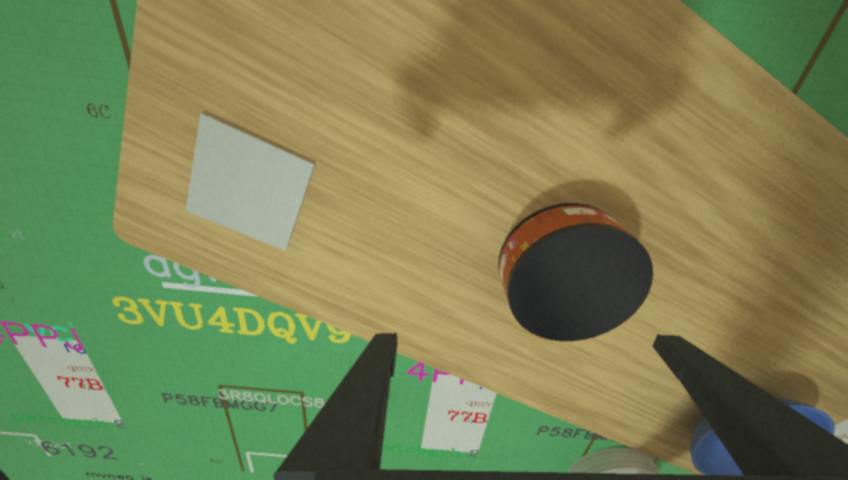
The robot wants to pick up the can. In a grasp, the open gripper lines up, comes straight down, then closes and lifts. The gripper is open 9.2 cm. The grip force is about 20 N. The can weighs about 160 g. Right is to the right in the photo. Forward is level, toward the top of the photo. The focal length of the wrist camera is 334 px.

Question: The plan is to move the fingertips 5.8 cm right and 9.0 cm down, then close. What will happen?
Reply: It slips out as the fingers close.

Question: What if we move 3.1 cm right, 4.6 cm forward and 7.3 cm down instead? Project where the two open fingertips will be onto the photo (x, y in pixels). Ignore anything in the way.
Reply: [470, 160] and [661, 159]

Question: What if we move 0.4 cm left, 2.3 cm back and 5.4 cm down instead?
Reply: [401, 295] and [573, 296]

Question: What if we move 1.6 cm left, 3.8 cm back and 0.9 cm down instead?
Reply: [365, 386] and [575, 388]

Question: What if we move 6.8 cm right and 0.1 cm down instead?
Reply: [585, 339] and [847, 341]
